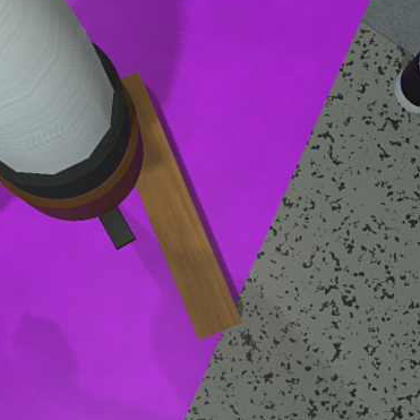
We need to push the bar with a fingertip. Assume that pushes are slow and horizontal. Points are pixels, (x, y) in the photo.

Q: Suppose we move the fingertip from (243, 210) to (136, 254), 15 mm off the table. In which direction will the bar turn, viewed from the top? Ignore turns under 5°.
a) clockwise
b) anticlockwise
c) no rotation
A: a
